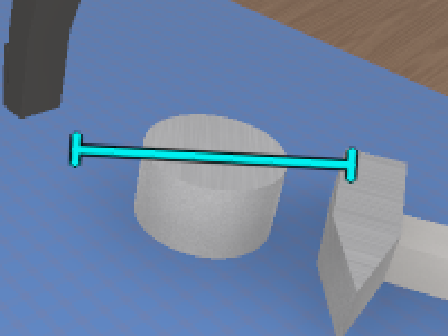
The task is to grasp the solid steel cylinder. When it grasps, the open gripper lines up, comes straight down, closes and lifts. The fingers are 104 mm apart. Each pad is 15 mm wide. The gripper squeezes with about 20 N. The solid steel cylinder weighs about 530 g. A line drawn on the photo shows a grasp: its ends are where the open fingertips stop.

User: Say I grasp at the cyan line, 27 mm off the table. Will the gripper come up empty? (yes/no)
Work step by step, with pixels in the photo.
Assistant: Open fingertips: [75, 149] and [351, 165]
Way in: clear.
The fingers overlap it by 4 mm from their tips.
Width at the pads: 52 mm
Once gripped, the pads press on it head-on.
Weight: about 530 g
Center of mass: [207, 183], 1 mm horizontally from the middle of where it's gripped
The pads can hold that.
Answer: no
